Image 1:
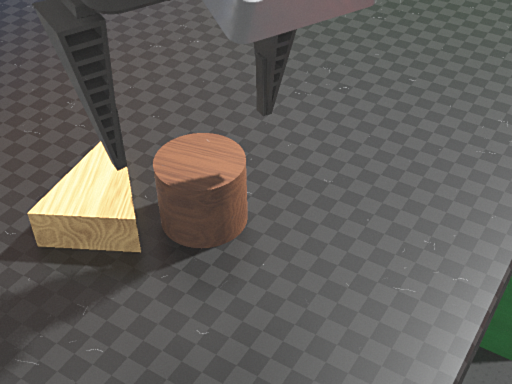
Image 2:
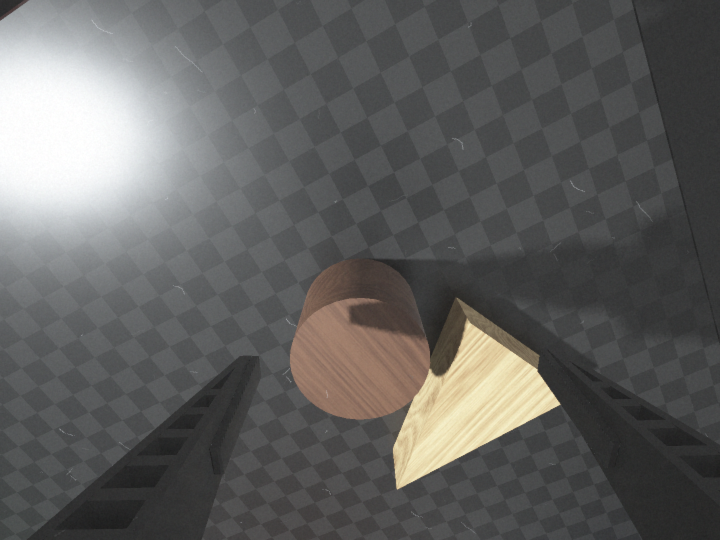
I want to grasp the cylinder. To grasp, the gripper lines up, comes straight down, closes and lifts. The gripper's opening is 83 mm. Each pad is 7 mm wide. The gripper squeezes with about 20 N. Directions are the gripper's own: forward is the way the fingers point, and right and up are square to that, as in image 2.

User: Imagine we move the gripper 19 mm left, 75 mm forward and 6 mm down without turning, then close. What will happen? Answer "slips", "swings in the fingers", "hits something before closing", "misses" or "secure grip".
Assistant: secure grip
